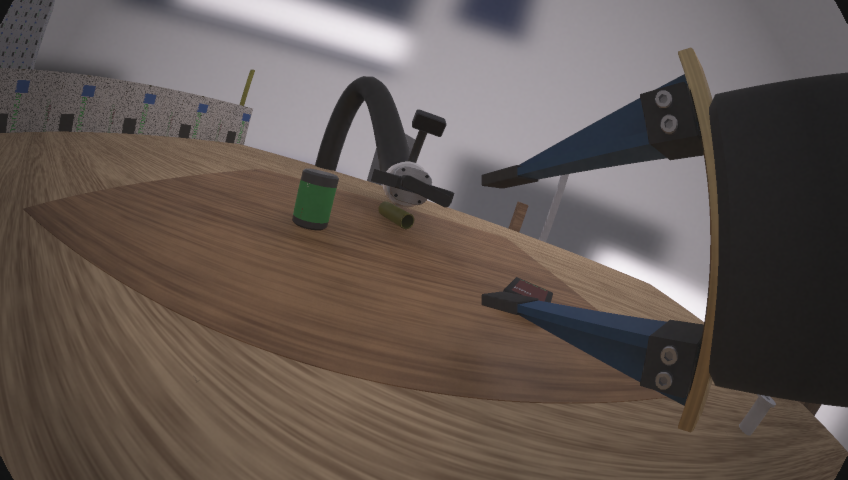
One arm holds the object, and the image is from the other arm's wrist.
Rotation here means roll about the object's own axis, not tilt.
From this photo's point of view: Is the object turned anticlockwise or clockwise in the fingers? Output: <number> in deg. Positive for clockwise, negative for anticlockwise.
+11
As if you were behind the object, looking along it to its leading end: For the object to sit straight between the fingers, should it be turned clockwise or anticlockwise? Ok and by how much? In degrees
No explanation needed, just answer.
11 deg clockwise
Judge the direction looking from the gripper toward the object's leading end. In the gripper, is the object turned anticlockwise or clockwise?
anticlockwise
